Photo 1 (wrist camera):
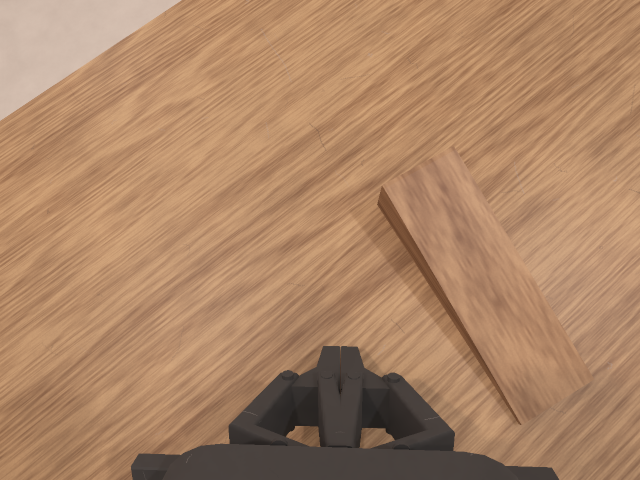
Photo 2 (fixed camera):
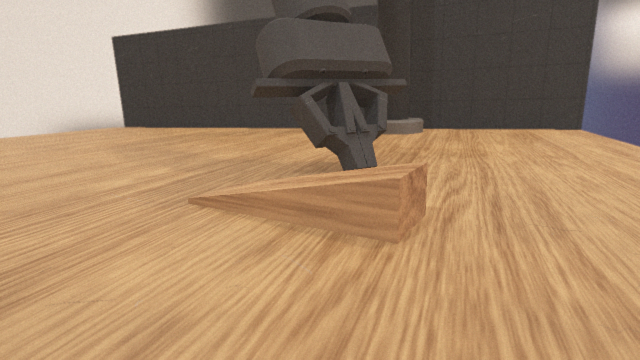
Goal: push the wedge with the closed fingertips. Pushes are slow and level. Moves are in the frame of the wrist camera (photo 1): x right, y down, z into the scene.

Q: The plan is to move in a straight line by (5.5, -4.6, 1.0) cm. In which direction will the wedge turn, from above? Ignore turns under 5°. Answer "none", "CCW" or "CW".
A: none
